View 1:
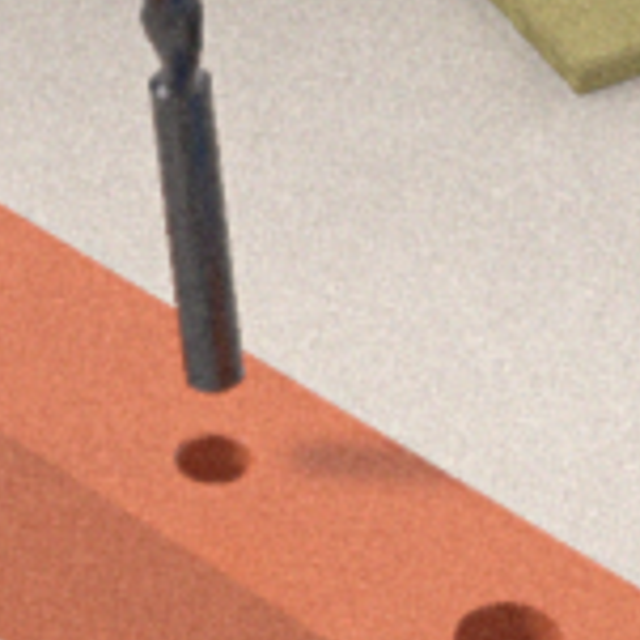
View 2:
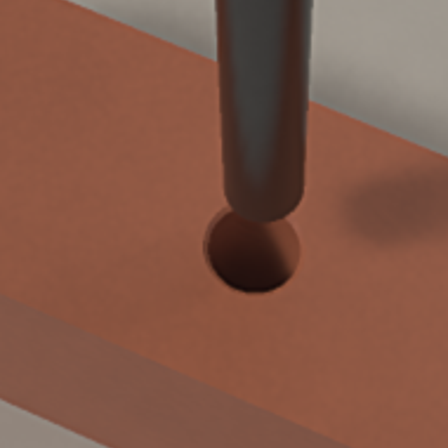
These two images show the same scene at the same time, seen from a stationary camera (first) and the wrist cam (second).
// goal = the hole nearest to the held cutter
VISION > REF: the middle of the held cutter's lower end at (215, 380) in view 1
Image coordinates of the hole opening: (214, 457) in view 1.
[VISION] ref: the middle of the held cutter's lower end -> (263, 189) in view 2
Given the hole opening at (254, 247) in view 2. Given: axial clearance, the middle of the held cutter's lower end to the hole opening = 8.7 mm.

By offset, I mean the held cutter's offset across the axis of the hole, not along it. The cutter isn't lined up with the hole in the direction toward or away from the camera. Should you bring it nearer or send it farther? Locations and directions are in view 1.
Nearer
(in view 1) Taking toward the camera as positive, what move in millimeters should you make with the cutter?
1.1 mm
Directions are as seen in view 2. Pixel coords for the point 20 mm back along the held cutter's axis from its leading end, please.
(263, 45)
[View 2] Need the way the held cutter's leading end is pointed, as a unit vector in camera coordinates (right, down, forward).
[0.00, 0.56, 0.83]
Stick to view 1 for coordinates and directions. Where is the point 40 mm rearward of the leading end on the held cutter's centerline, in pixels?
(172, 22)
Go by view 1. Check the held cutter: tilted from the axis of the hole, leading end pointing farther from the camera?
no
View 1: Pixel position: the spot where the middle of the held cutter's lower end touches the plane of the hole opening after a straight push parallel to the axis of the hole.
(217, 449)
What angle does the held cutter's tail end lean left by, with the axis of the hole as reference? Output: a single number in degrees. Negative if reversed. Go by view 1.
4
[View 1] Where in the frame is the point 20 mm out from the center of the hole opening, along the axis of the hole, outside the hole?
(209, 295)
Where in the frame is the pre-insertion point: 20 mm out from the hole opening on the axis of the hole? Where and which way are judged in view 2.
(282, 136)
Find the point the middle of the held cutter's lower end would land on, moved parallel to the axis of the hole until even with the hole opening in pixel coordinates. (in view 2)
(252, 234)
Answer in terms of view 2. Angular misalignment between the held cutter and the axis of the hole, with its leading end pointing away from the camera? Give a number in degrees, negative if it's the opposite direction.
-2
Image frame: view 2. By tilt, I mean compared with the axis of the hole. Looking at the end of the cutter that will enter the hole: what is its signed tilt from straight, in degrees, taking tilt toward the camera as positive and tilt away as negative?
2°
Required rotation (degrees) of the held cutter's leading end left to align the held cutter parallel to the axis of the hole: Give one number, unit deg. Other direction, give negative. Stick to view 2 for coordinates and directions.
6
